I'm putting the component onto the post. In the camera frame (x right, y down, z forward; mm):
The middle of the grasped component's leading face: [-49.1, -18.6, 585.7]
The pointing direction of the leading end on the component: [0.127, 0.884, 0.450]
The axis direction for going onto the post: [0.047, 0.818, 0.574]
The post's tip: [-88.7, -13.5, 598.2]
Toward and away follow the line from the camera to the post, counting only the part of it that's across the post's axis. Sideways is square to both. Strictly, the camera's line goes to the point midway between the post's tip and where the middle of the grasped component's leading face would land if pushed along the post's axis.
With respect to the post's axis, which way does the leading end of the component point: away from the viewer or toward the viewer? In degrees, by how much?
toward, 9°
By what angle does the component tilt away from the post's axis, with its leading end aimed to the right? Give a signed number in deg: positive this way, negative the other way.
+3
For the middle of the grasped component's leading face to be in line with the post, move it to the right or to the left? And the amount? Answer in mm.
left, 38.3 mm
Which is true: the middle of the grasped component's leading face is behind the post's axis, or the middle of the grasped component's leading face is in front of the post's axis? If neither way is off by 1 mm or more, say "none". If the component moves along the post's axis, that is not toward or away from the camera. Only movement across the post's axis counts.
in front
